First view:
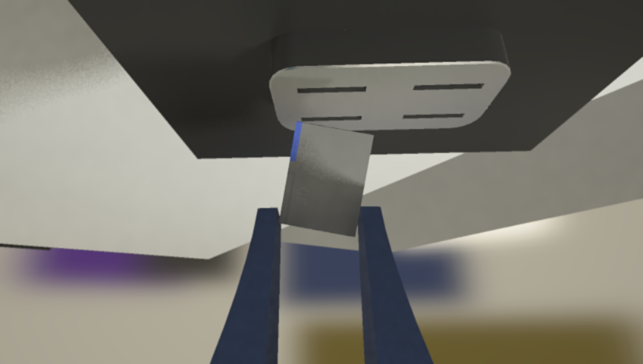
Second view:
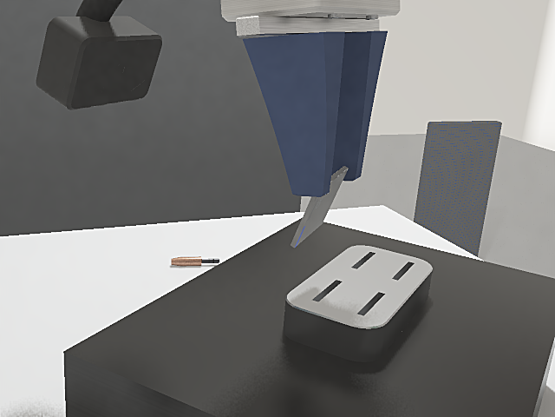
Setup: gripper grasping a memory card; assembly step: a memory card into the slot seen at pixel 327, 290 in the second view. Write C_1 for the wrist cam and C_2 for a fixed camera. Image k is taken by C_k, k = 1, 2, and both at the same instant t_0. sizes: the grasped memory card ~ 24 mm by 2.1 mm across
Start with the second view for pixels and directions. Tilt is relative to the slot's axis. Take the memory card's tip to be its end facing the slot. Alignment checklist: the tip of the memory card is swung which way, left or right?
left
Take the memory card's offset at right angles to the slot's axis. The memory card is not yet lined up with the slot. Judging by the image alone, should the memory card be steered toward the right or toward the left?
Toward the right
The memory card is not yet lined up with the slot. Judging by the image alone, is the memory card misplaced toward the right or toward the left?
Toward the left
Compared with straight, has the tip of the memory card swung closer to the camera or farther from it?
farther
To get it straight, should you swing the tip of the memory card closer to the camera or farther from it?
closer
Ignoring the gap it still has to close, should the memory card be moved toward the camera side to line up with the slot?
Yes
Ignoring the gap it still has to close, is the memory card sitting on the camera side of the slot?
No
